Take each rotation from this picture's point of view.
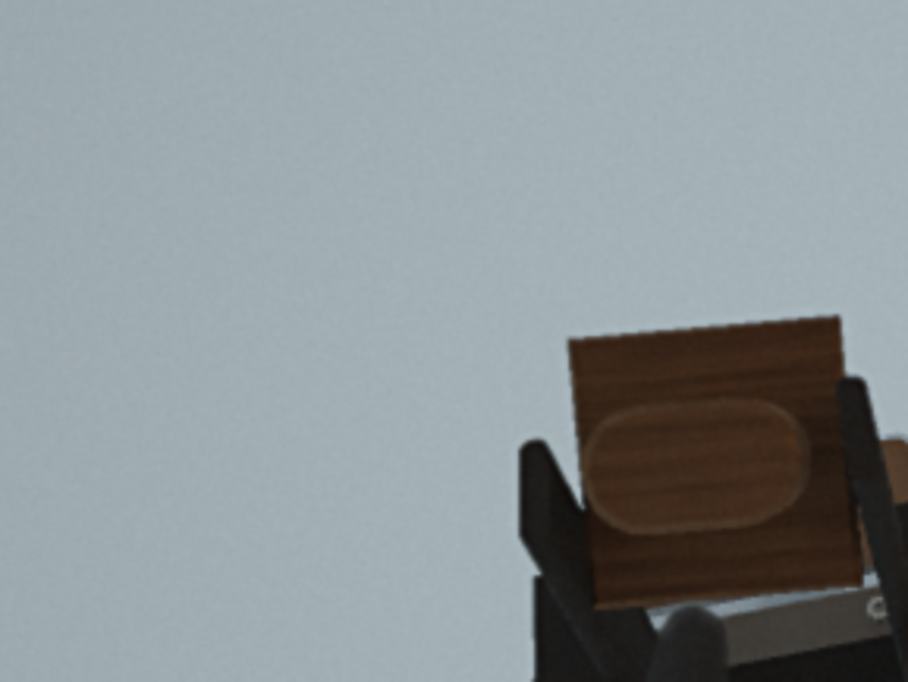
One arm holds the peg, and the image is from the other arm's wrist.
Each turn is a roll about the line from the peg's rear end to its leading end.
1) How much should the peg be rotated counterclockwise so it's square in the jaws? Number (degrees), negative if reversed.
6
